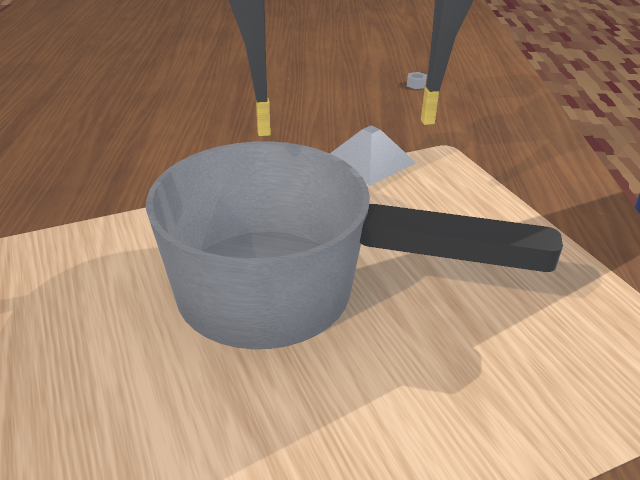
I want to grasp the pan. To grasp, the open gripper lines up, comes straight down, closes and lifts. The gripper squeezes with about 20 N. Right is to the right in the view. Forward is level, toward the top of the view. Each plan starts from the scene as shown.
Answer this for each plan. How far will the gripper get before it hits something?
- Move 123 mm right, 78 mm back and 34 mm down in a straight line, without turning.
About 78 mm
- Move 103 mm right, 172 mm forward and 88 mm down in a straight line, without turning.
About 145 mm
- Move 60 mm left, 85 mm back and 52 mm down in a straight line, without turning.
About 70 mm
